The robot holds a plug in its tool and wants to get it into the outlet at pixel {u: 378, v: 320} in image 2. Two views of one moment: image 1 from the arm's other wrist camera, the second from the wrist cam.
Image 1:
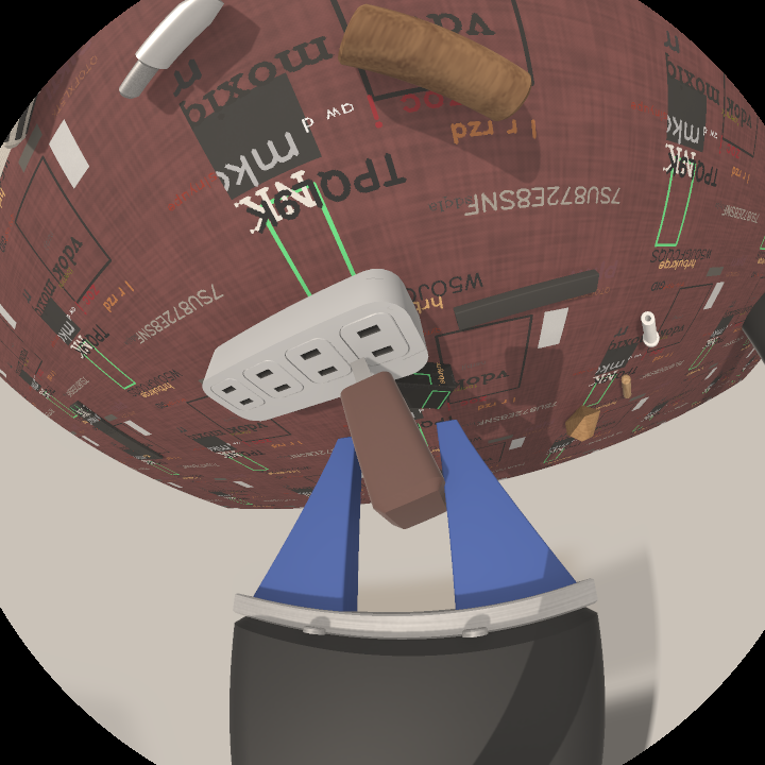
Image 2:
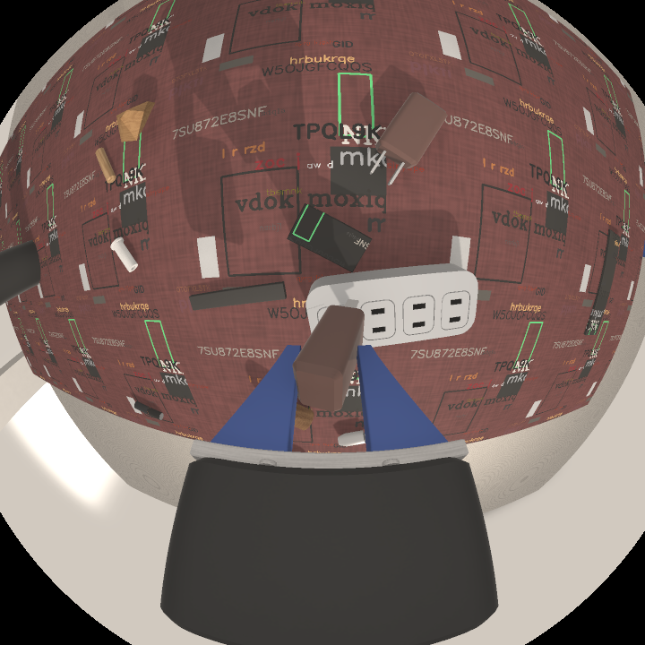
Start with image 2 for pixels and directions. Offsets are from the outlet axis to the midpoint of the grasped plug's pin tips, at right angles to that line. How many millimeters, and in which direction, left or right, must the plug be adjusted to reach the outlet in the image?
13.1 mm, right
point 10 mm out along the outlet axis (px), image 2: [381, 328]
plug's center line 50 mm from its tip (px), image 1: [402, 471]
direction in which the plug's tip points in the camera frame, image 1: [-0.30, -0.62, 0.72]
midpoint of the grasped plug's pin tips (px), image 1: [362, 371]
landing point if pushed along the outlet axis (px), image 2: [352, 308]
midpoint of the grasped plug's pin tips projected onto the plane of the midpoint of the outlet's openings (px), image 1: [362, 365]

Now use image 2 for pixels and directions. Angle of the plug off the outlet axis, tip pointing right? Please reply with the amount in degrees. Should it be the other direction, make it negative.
17.8

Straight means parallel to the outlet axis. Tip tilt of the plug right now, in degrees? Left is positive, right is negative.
-17.8°
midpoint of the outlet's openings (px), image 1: [319, 363]

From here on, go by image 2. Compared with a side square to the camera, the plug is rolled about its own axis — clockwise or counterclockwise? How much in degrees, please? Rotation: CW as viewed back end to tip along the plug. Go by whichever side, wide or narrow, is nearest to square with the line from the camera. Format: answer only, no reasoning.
counterclockwise, 18.3°

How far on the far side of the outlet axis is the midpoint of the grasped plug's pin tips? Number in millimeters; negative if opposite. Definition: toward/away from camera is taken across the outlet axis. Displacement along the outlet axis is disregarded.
-13.1

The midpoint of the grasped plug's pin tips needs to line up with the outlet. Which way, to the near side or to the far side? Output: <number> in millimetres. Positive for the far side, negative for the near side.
13.1

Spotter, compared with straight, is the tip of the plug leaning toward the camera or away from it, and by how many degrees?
Toward the camera, 3.0°

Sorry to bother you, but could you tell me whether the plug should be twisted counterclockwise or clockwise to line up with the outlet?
Counterclockwise

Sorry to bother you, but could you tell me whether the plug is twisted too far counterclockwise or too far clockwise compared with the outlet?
Clockwise
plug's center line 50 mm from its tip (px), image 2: [327, 367]
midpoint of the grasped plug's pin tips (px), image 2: [353, 309]

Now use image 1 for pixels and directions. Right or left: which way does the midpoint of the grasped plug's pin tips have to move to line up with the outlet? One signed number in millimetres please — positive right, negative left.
-18.5

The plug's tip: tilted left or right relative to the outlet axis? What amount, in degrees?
left, 11.1°

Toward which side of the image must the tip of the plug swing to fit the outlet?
Right

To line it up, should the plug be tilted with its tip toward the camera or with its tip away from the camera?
Tilt it 14.3° with its tip toward the camera.
